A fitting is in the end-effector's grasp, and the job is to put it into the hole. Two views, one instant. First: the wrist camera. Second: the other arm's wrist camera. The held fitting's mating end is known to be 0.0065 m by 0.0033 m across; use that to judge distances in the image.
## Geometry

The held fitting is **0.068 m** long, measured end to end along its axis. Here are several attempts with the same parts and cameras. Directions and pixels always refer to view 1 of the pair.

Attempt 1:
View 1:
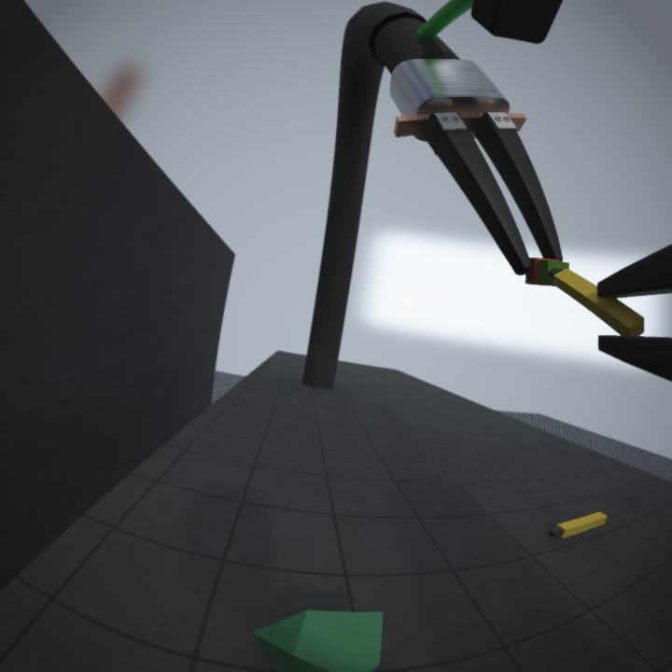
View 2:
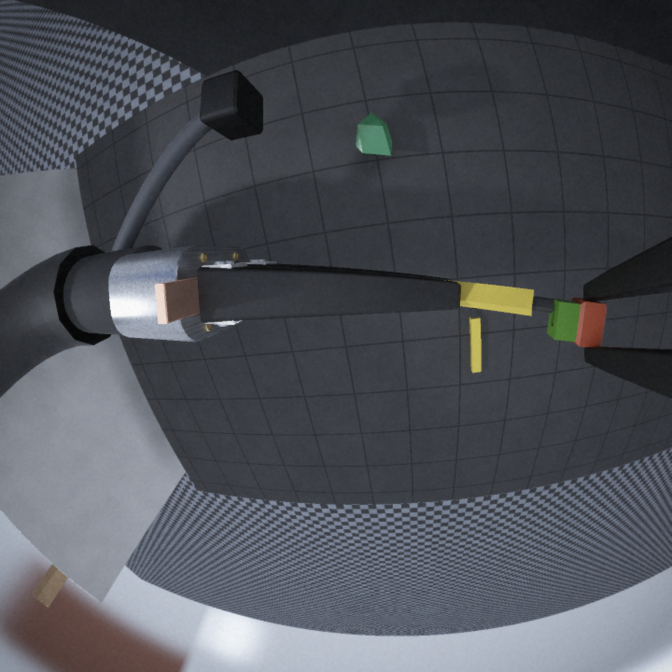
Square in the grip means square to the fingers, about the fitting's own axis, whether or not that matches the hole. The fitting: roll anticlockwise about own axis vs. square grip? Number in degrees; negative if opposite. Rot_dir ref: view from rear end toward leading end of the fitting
+30
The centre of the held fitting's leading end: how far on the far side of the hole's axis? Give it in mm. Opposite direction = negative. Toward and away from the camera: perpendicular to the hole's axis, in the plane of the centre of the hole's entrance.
-5.3
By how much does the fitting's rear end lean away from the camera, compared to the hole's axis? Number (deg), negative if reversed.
-1
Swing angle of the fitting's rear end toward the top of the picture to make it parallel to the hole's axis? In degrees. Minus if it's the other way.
+17
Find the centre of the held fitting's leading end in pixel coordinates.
x=552, y=271
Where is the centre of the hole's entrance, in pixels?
x=558, y=273

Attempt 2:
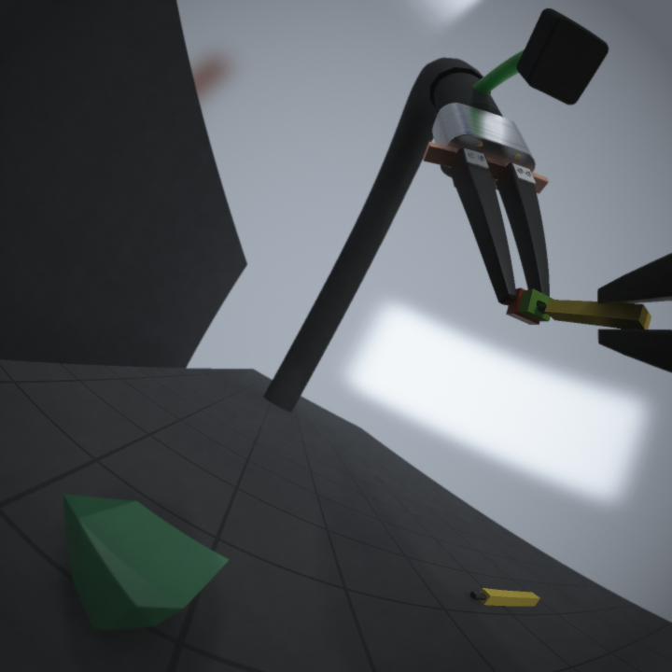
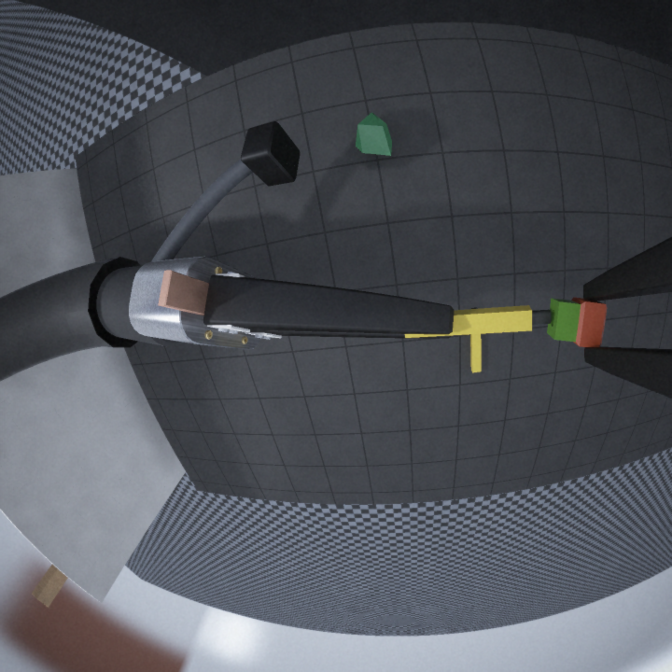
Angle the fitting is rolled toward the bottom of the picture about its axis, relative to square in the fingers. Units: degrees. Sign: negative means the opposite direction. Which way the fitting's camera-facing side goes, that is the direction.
-28
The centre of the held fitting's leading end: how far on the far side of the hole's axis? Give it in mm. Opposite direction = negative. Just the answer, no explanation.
-1.2
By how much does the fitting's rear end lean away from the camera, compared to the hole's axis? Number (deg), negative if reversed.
+7
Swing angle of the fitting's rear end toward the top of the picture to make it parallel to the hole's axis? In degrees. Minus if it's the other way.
+6
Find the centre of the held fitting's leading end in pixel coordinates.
x=540, y=309
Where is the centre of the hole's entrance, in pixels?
x=541, y=305

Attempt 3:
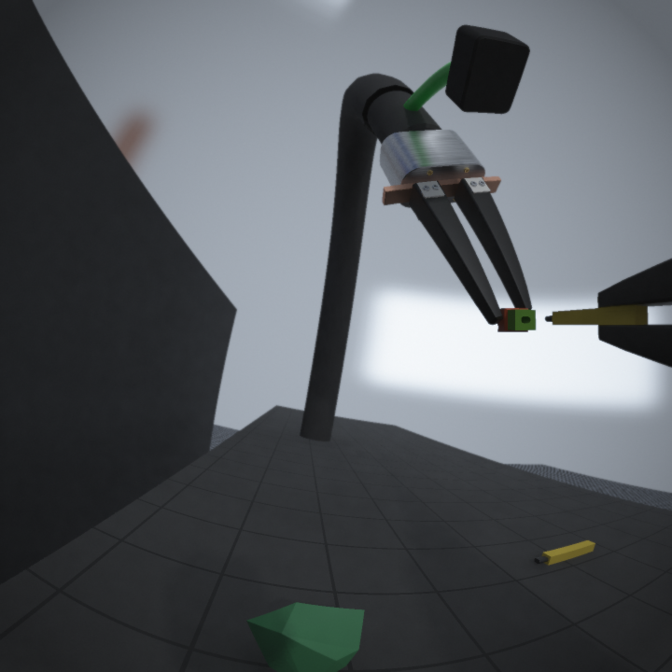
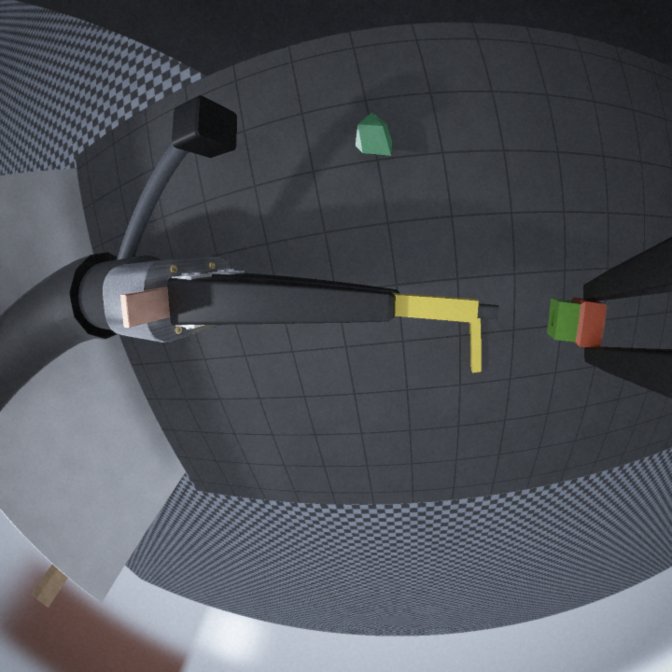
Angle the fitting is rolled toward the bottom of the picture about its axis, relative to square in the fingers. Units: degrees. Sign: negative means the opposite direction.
0
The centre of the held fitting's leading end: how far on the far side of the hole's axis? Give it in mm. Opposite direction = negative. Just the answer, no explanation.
0.0
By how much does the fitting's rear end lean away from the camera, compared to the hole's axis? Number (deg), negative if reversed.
0
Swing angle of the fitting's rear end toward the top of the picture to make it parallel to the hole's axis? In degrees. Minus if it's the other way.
0
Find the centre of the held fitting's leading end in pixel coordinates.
x=548, y=318
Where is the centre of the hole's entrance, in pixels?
x=525, y=319

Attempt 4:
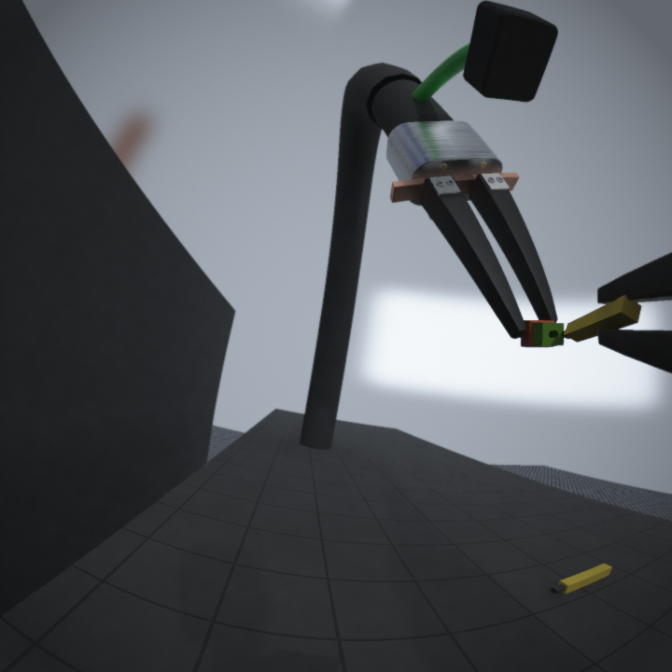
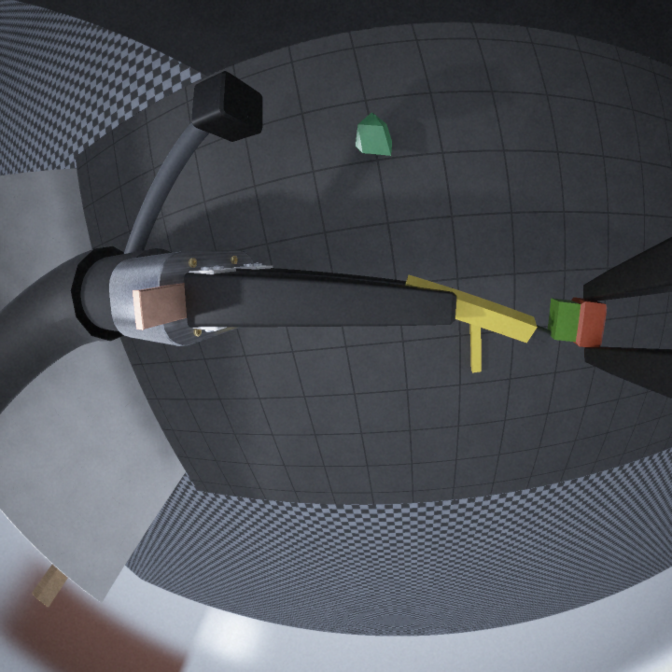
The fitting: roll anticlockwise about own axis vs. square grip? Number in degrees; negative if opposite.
-25
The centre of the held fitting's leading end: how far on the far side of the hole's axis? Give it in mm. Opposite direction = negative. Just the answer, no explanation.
+8.3
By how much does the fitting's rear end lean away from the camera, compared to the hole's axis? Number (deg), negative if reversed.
-15
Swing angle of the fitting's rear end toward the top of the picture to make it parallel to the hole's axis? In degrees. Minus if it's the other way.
-9
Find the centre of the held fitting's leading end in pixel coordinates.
x=565, y=335
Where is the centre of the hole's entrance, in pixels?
x=553, y=334

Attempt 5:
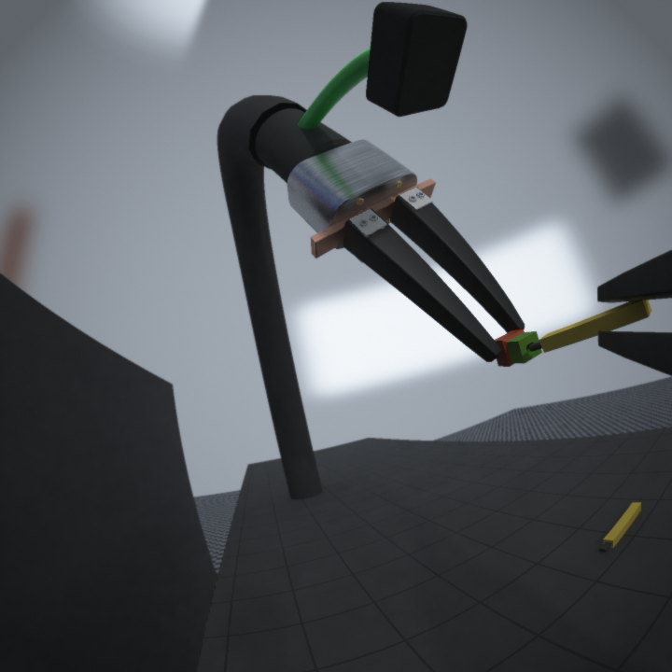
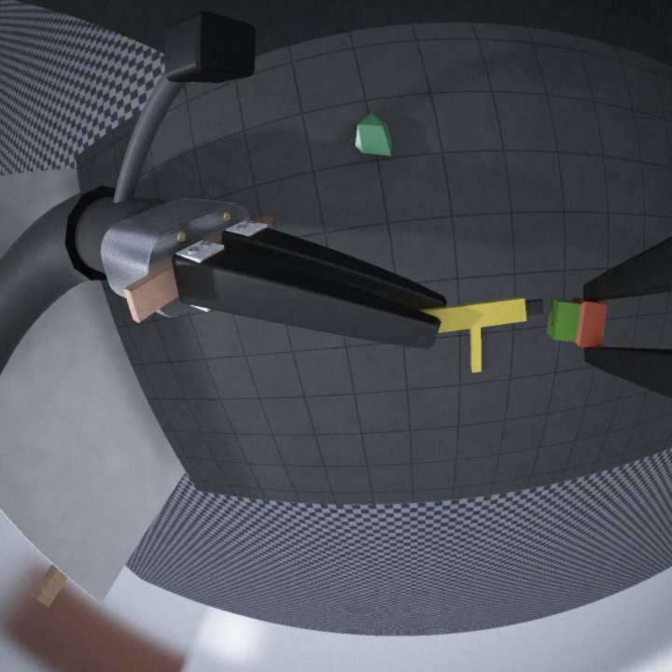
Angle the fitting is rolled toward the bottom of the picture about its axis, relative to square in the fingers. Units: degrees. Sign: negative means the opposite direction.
+20
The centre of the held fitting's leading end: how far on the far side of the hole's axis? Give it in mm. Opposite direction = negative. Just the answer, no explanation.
-5.1
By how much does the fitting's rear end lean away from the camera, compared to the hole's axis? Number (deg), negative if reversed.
+7
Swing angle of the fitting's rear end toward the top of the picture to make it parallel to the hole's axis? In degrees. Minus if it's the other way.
-12
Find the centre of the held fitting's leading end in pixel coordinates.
x=532, y=347
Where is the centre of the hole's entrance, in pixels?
x=530, y=347

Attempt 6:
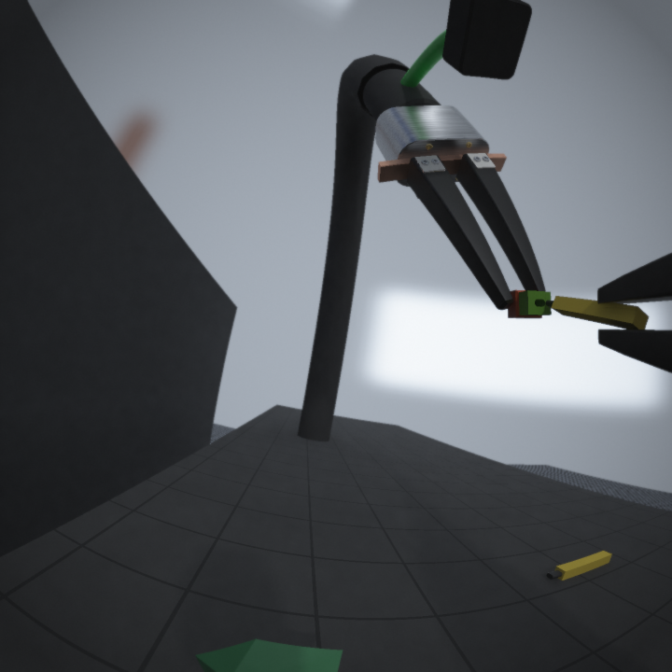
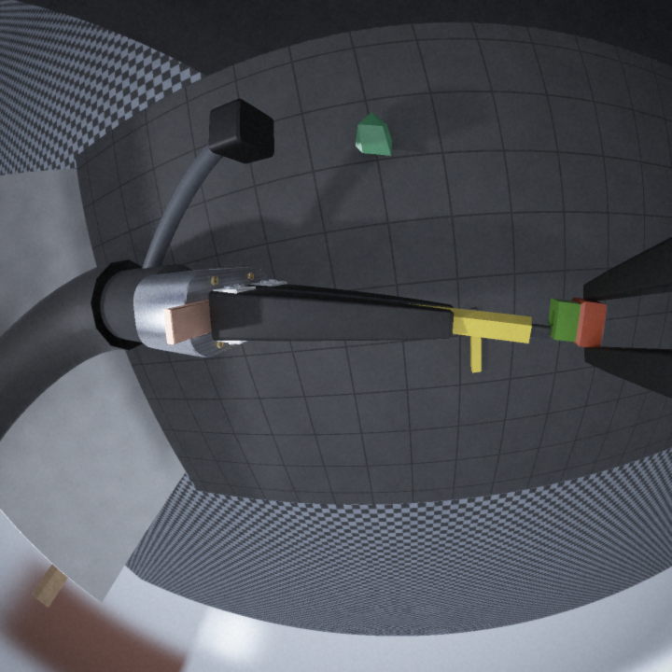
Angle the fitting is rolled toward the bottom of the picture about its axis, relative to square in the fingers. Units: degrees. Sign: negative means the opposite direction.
-23
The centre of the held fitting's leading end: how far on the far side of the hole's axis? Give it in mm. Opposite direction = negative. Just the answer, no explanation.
+6.5
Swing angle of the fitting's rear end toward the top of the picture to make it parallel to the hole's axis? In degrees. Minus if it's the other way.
+8
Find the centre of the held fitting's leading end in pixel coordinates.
x=549, y=304
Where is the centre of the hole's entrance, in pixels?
x=539, y=302
